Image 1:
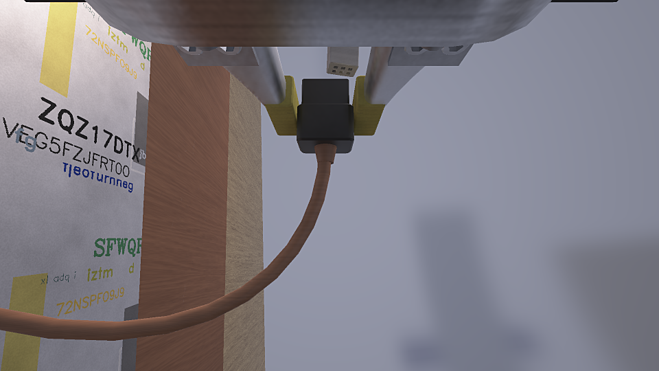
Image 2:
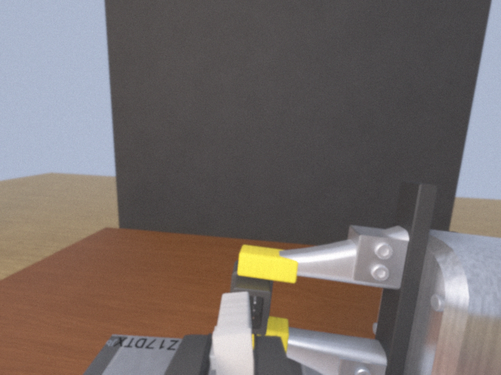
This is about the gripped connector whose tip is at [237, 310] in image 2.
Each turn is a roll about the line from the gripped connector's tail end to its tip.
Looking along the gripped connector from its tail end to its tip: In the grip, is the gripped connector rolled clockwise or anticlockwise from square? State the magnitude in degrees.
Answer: anticlockwise, 5°
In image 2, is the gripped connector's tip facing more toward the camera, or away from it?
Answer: away
